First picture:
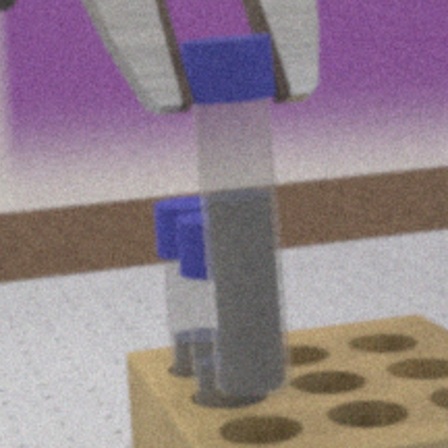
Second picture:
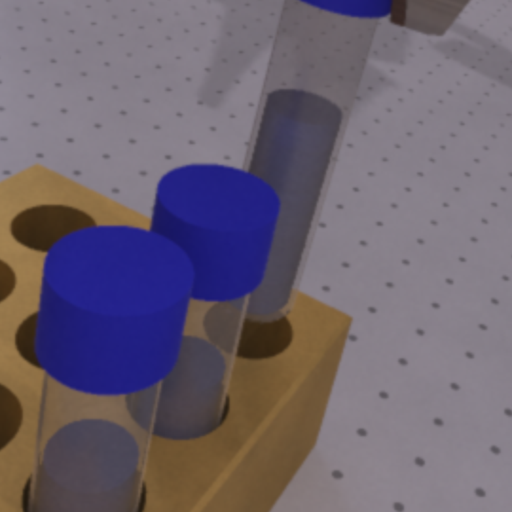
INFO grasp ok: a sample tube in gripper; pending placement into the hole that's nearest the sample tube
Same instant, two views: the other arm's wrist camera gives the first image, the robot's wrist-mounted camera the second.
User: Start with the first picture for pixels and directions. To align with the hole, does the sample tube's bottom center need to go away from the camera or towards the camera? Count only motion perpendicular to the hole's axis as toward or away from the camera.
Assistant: towards

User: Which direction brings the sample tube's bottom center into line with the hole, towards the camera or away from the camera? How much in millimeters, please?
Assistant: towards, 1 mm

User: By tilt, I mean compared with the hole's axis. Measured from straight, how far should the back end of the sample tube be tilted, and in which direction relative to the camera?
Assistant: 2°, away from the camera
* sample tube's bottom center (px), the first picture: (254, 387)
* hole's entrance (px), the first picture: (260, 429)
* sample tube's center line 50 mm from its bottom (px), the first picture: (232, 126)
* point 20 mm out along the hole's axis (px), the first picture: (253, 323)
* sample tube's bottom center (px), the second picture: (252, 297)
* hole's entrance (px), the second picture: (248, 327)
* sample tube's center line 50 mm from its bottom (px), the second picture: (326, 28)
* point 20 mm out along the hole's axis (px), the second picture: (270, 232)
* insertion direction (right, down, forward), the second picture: [-0.23, 0.89, 0.40]
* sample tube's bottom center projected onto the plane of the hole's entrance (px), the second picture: (244, 332)
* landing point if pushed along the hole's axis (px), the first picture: (257, 427)

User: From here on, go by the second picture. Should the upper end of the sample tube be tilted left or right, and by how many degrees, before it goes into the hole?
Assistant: Left, 2 degrees

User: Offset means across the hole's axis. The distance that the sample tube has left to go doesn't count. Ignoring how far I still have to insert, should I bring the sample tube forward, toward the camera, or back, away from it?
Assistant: I should bring it back.

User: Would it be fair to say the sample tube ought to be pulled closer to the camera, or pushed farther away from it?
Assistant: pushed

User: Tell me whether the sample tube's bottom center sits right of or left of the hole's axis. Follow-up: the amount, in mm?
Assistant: 0 mm
